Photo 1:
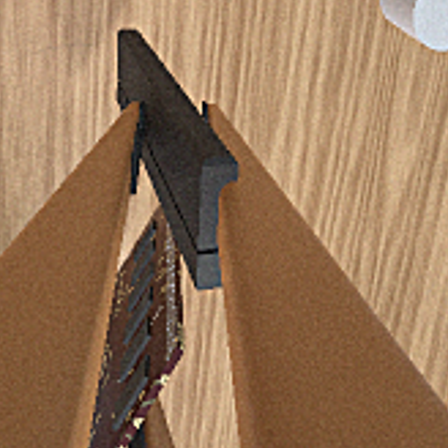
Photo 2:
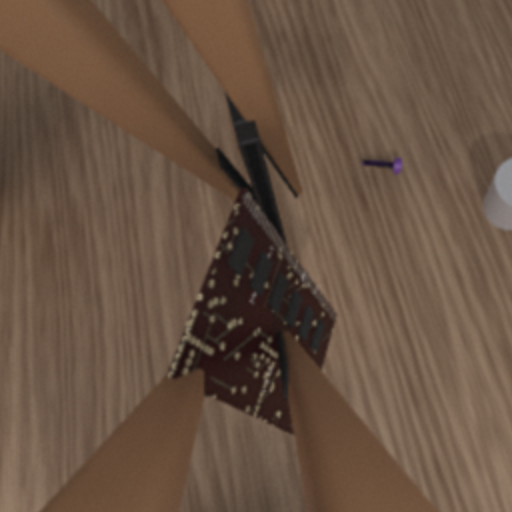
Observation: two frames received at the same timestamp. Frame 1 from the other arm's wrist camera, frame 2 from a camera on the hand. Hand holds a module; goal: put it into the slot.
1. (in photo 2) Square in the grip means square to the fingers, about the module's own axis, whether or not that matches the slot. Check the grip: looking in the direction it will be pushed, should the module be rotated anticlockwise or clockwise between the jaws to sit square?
It should be rotated clockwise between the jaws.
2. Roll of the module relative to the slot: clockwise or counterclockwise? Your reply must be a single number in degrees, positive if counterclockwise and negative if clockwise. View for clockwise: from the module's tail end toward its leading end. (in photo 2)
15
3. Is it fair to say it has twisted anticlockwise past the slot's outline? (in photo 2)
Yes
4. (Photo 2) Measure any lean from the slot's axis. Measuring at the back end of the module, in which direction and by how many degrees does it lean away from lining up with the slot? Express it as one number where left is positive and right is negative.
+31°
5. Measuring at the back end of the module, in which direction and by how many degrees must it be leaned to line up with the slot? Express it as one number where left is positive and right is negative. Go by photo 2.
-31°
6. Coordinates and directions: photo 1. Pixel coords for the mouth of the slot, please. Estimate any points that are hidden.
x=157, y=167
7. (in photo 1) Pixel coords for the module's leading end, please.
x=177, y=240
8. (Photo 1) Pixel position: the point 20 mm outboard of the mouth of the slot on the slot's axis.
x=155, y=241
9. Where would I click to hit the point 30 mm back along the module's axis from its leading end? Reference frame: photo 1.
x=115, y=342
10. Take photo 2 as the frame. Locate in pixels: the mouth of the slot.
x=273, y=224
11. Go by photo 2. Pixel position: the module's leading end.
x=299, y=264
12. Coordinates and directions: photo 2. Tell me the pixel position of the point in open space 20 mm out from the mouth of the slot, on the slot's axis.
x=285, y=271
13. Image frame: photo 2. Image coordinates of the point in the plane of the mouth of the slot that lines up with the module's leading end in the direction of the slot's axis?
x=287, y=218
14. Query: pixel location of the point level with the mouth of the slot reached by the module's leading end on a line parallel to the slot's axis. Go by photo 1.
x=180, y=168
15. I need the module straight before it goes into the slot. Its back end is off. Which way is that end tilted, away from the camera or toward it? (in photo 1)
Toward the camera.
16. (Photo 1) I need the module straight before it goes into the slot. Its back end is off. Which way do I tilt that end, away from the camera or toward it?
Away from the camera.
